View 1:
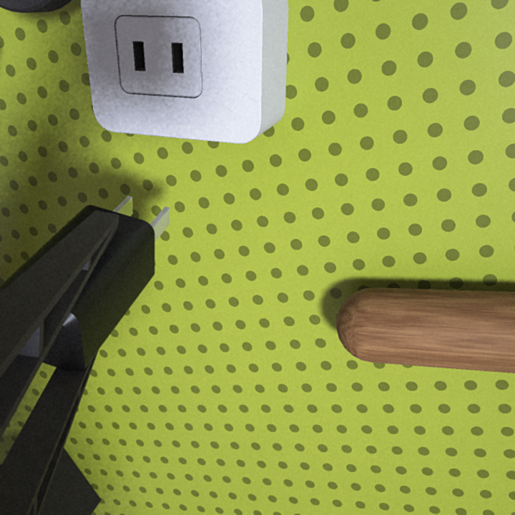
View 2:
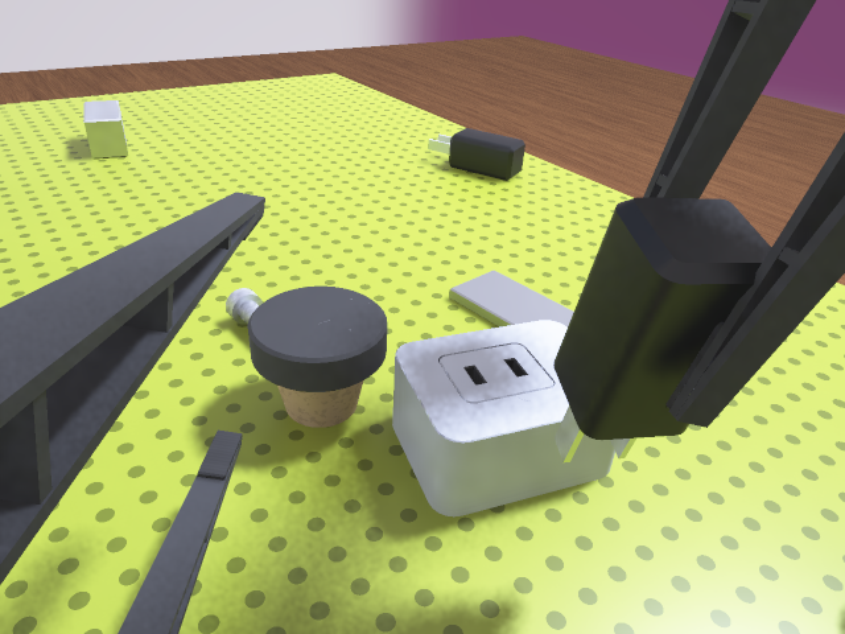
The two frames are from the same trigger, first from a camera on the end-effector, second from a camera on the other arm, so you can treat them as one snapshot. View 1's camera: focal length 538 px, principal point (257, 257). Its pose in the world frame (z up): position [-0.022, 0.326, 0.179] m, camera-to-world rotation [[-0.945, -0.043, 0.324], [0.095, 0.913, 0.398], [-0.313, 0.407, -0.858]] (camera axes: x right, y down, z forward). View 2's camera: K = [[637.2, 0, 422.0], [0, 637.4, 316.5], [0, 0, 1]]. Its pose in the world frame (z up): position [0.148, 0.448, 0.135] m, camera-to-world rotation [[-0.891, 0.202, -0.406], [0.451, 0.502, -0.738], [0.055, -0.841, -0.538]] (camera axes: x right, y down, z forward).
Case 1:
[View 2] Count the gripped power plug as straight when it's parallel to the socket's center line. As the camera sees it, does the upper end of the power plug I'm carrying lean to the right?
Yes

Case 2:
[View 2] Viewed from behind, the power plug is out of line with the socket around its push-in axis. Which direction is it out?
Clockwise

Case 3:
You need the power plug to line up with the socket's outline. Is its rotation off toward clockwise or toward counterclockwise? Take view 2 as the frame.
It's off toward clockwise.

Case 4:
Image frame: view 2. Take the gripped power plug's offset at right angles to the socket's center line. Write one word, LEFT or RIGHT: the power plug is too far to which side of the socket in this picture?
RIGHT

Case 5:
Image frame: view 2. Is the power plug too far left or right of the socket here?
right

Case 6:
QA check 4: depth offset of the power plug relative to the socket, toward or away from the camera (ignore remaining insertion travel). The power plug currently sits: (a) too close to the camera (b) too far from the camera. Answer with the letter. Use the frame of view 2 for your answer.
a

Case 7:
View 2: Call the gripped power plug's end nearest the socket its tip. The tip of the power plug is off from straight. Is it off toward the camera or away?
away

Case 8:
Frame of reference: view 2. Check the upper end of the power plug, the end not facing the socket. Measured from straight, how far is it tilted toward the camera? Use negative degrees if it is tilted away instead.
9°
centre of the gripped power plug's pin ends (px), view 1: (149, 209)
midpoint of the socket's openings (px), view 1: (158, 57)
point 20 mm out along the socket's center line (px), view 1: (122, 63)
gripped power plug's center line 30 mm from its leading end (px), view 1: (99, 265)
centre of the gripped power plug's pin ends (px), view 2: (588, 449)
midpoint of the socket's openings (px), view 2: (495, 370)
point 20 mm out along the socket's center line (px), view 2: (504, 310)
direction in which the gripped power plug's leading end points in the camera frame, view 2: [-0.13, 0.72, 0.68]
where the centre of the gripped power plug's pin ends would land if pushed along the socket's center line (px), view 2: (579, 485)
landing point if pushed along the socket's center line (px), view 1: (165, 198)

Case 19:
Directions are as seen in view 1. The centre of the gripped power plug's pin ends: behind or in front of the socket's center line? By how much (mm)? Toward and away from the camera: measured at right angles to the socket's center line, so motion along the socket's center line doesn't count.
behind, 19.0 mm

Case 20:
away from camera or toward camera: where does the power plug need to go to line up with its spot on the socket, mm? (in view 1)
toward camera, 19.0 mm
